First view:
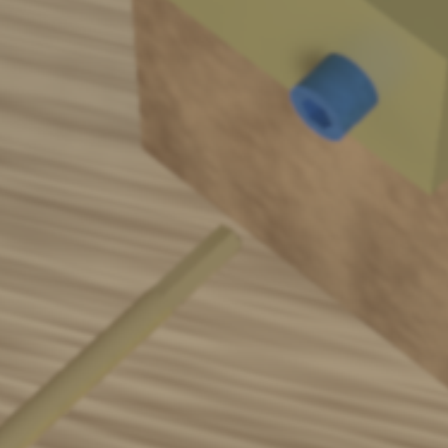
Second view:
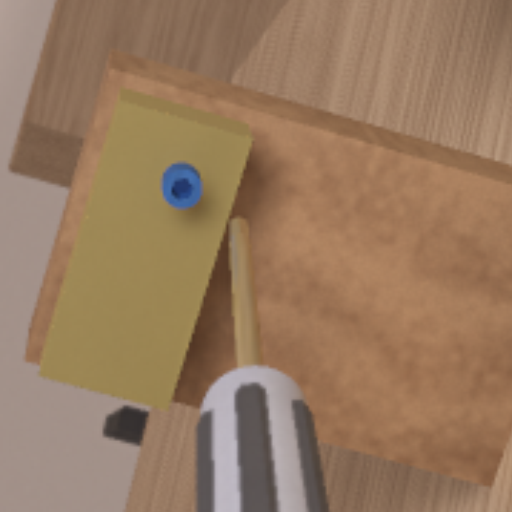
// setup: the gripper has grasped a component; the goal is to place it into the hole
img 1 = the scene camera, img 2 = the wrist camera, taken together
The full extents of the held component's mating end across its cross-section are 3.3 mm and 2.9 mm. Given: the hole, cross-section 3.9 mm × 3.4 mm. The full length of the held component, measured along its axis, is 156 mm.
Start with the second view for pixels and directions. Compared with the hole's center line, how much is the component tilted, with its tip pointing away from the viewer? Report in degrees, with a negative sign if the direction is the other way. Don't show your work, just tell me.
1
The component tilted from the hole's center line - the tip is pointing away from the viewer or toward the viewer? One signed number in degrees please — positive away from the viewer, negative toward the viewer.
1
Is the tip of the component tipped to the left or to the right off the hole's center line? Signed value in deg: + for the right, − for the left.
2
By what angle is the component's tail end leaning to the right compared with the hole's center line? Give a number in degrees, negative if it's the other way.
-2
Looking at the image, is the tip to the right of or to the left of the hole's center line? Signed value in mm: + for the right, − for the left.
7.8
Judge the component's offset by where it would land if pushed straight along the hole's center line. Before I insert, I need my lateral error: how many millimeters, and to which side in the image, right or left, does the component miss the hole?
7.8 mm, right
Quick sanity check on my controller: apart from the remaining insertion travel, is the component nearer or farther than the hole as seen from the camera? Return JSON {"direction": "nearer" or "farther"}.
{"direction": "farther"}
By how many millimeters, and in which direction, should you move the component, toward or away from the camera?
4.8 mm toward the camera
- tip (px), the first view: (231, 236)
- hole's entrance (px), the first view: (316, 113)
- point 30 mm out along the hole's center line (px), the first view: (93, 326)
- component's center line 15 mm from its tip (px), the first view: (122, 336)
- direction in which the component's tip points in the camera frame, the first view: [0.69, -0.63, 0.35]
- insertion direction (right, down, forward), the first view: [0.69, -0.66, 0.31]
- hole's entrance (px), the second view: (182, 189)
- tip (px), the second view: (238, 225)
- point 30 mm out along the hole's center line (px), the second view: (189, 240)
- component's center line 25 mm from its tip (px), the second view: (242, 271)
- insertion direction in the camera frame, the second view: [-0.05, -0.19, 0.98]
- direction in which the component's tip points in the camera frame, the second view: [0.00, -0.18, 0.98]
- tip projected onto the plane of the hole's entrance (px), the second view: (233, 207)
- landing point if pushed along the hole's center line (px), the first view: (309, 161)
